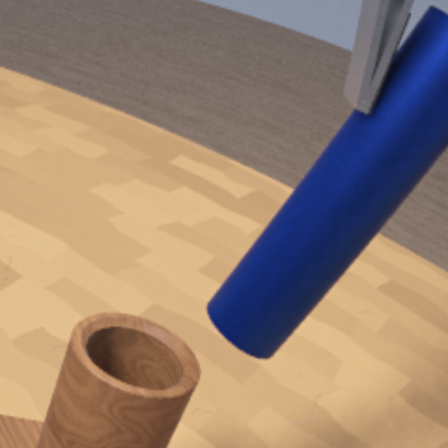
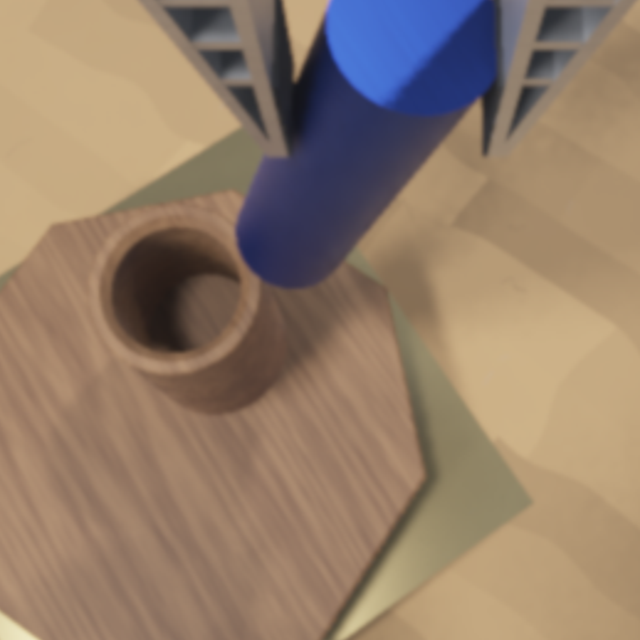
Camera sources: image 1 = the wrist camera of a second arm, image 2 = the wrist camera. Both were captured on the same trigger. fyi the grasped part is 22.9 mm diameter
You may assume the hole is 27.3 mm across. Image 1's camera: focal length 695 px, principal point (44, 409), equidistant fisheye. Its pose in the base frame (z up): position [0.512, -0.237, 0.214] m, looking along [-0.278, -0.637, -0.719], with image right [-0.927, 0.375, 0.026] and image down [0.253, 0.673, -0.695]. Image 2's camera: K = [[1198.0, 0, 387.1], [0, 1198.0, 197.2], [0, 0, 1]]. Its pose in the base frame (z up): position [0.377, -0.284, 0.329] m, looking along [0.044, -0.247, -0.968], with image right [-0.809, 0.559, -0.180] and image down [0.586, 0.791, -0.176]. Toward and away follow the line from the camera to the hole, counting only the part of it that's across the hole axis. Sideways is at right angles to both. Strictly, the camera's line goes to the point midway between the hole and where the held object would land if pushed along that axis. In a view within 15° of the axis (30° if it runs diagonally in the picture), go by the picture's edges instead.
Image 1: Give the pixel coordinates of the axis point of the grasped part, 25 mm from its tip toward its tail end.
(296, 260)
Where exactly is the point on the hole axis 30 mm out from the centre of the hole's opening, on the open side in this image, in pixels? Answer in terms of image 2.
(146, 249)
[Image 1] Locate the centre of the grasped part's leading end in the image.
(240, 328)
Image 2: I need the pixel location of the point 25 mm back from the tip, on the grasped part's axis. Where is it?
(314, 197)
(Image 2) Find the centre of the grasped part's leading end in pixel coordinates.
(292, 233)
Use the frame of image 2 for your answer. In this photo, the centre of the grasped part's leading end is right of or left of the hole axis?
right
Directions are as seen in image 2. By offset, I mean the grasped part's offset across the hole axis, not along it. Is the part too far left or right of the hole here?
right
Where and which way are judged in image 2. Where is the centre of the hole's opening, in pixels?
(174, 287)
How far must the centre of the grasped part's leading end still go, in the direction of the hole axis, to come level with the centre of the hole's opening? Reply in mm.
12.0 mm
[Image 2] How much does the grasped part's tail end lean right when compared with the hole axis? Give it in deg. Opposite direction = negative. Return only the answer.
11.9
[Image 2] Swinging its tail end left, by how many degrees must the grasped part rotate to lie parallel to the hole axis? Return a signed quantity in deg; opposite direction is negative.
11.9
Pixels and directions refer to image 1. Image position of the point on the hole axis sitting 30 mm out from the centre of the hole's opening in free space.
(174, 255)
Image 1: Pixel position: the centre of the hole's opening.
(137, 351)
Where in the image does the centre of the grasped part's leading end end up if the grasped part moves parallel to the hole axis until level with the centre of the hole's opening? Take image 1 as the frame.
(224, 362)
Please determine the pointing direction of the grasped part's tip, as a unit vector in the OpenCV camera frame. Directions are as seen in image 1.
[-0.44, 0.64, 0.63]
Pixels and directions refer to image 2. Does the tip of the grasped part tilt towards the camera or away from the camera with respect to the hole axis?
away
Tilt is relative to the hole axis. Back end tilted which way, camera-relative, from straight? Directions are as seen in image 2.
Toward the camera.
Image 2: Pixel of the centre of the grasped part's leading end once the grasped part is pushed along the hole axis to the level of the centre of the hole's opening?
(296, 249)
